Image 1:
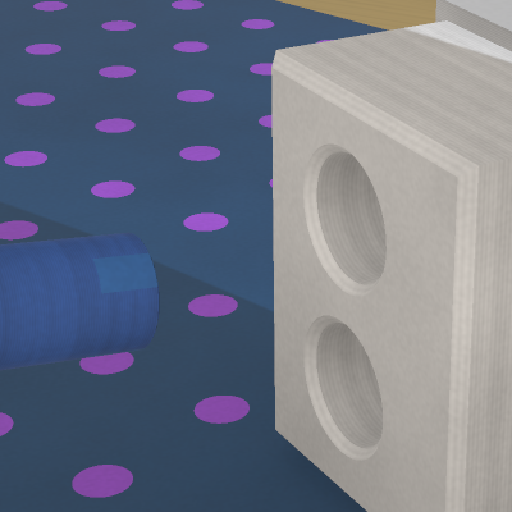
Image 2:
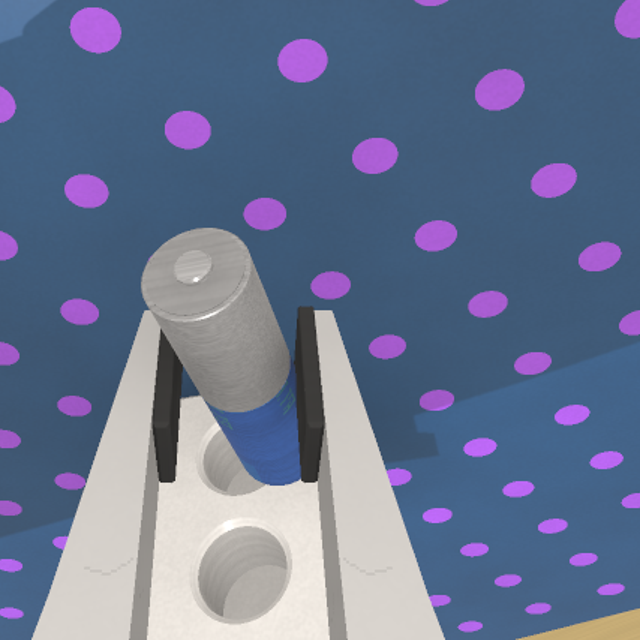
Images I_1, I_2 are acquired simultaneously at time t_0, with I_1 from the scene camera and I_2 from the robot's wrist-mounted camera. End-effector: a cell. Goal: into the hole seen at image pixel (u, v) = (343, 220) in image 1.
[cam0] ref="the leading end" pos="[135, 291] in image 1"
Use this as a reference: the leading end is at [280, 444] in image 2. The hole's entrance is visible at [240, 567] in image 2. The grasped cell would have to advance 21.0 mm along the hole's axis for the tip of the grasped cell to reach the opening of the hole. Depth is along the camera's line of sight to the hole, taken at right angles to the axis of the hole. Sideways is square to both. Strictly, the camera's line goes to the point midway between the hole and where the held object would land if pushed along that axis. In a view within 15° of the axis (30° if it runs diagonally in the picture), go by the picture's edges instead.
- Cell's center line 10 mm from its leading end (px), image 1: [54, 300]
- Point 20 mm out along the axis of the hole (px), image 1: [191, 258]
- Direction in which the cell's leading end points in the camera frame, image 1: [0.76, -0.07, 0.64]
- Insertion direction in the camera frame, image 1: [0.76, -0.20, 0.61]
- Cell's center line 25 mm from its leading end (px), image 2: [244, 371]
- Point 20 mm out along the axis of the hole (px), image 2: [206, 511]
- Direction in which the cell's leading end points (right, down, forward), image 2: [0.25, 0.66, 0.71]
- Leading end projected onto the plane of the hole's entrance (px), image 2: [308, 507]
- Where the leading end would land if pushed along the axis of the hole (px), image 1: [289, 251]

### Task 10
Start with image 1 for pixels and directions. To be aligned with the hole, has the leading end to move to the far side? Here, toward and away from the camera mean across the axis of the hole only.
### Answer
No

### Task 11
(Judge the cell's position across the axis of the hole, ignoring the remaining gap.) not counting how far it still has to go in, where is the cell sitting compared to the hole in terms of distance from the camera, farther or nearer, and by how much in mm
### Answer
farther, 16.0 mm

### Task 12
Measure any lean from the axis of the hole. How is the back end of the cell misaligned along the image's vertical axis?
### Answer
Tilted up

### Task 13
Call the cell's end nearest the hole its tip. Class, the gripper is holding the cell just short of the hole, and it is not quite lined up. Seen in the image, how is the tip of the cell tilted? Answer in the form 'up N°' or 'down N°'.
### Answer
down 7.3°

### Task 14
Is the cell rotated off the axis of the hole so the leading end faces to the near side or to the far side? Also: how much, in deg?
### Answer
2.6° to the far side

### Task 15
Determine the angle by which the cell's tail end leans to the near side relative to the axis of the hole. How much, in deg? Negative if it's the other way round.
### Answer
2.6

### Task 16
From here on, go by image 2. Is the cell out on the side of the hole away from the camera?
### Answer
Yes

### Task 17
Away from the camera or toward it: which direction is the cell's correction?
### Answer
Toward the camera.
